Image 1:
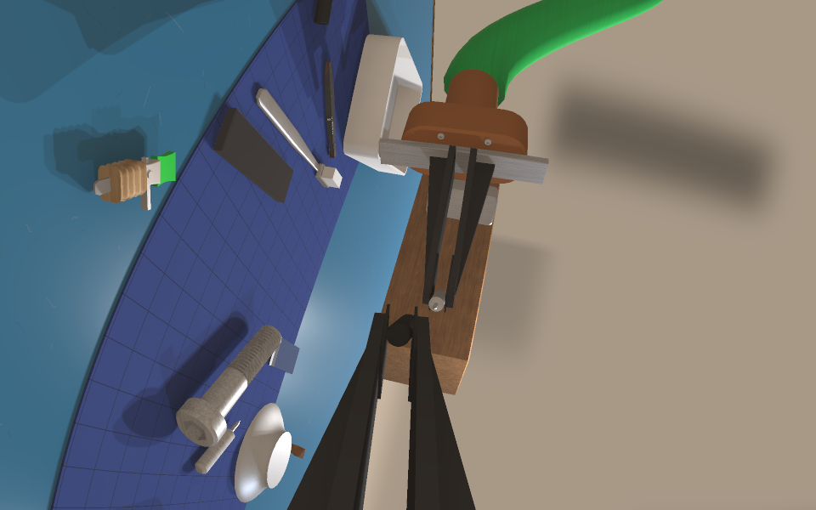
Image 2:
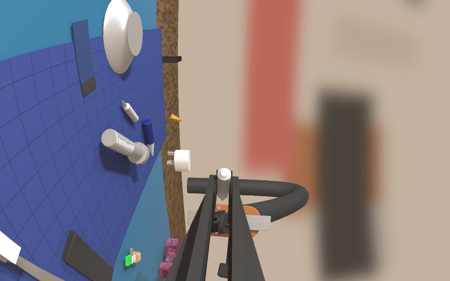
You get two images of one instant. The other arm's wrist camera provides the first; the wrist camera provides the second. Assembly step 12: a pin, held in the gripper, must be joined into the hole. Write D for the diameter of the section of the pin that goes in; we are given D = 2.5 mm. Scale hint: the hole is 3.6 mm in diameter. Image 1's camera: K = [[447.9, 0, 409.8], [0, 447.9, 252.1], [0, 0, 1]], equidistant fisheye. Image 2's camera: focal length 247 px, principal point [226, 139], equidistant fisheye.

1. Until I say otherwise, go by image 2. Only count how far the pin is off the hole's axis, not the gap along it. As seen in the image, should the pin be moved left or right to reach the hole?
Left

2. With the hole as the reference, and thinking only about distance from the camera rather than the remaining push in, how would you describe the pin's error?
Closer to the camera than the target

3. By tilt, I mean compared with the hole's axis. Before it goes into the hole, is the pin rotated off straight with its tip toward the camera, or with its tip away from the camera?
It's rotated with its tip away from the camera.

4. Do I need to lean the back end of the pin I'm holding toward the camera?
No.
